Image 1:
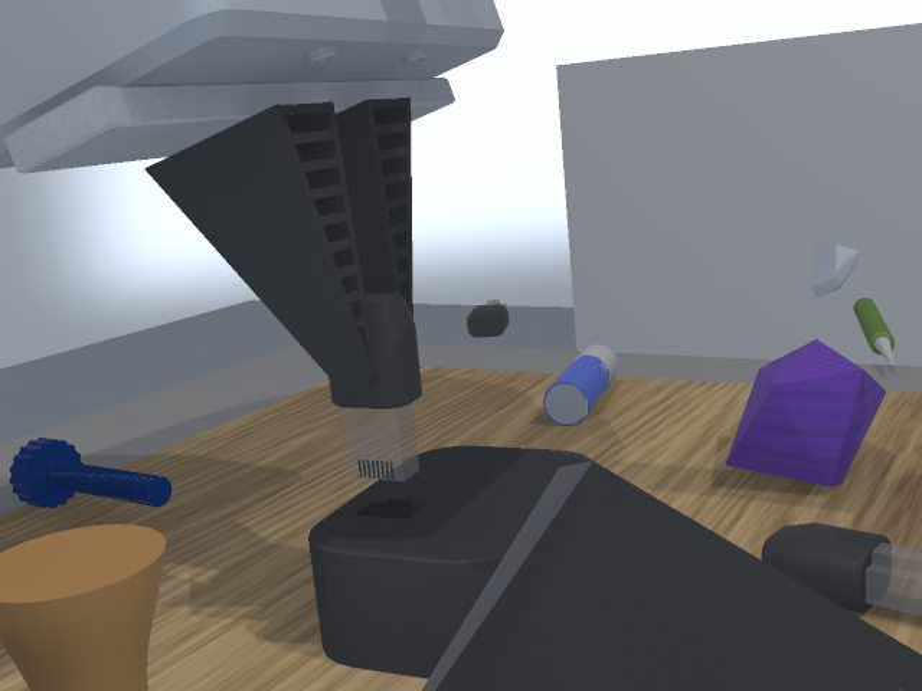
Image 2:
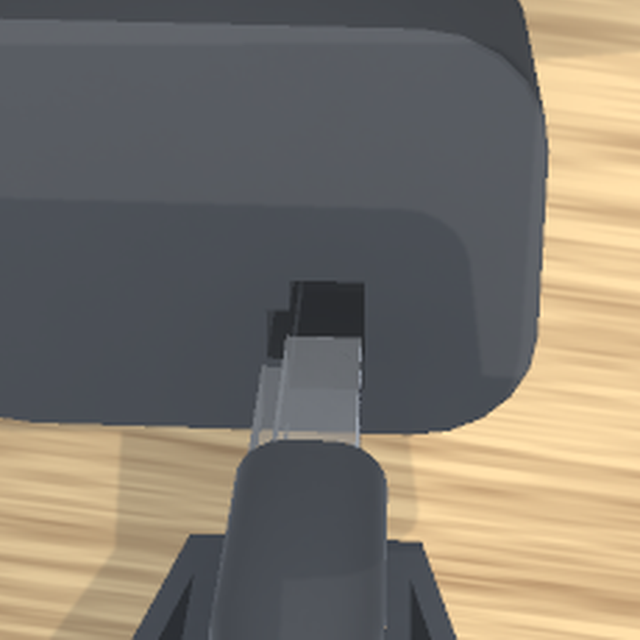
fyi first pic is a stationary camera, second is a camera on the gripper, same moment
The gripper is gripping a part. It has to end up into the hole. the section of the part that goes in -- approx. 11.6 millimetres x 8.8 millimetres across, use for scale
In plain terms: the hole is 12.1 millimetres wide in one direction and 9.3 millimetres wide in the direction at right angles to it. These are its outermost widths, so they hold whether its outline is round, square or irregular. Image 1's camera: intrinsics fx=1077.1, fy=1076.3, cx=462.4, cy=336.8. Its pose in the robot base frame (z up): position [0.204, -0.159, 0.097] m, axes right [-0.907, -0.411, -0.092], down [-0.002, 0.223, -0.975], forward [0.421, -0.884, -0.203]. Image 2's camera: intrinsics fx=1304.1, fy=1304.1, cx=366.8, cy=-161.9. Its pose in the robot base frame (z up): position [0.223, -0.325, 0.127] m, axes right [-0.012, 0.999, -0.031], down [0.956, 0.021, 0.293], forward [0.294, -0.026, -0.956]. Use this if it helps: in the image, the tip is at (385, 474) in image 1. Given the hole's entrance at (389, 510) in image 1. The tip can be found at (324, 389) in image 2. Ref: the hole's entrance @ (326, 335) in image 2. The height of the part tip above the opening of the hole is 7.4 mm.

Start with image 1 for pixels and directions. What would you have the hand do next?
It's lined up and straight, so guide it straight in.

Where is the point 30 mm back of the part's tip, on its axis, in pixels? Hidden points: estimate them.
(368, 323)

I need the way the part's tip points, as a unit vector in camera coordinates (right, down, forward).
[0.09, 0.98, 0.20]

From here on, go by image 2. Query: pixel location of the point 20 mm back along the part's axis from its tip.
(306, 575)

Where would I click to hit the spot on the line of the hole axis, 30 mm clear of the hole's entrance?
(302, 605)

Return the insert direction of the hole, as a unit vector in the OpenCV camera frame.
[0.03, -0.29, 0.96]

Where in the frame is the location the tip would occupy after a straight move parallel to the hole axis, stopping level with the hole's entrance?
(328, 335)

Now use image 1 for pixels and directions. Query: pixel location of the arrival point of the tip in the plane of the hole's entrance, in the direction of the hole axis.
(389, 510)
